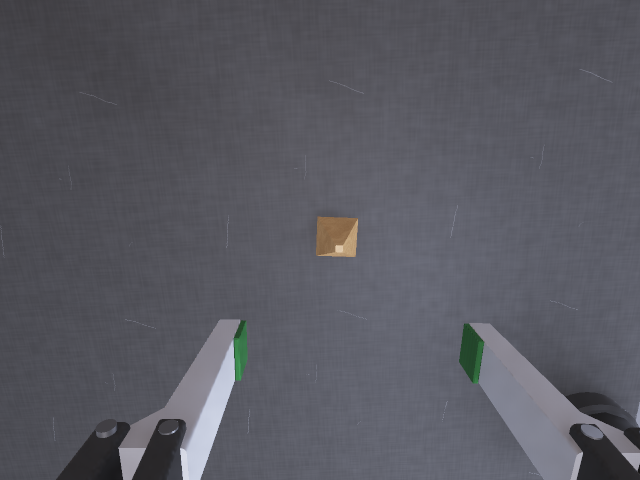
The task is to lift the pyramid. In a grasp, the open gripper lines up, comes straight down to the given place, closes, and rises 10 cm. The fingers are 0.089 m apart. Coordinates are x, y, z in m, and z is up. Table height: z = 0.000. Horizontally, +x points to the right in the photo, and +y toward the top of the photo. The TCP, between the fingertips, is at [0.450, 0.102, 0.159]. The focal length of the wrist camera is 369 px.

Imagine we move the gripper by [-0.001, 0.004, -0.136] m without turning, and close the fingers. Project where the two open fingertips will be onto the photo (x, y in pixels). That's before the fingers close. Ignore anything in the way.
[278, 243] and [393, 245]

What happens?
It's held firmly, and lifts cleanly.
